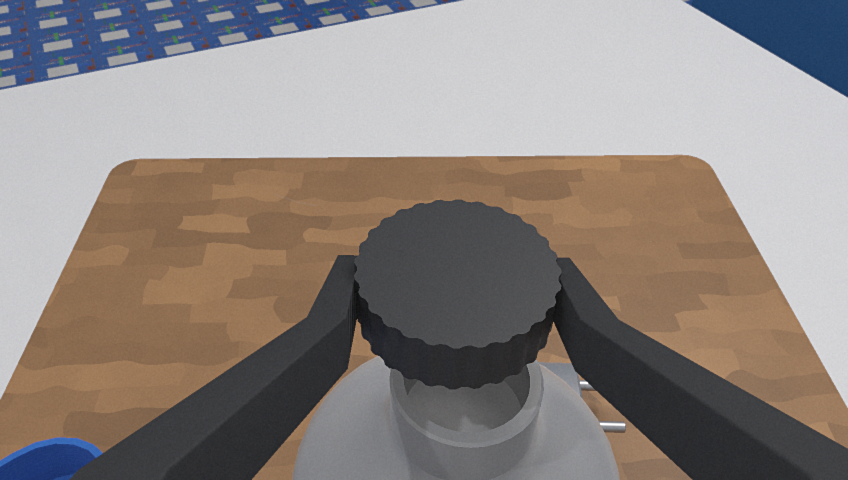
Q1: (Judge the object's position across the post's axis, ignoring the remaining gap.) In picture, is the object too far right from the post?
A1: No

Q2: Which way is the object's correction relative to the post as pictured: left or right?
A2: Right

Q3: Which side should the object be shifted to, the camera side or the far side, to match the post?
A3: The camera side, 4.9 mm.

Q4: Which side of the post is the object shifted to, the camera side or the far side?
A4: The far side, 4.9 mm.
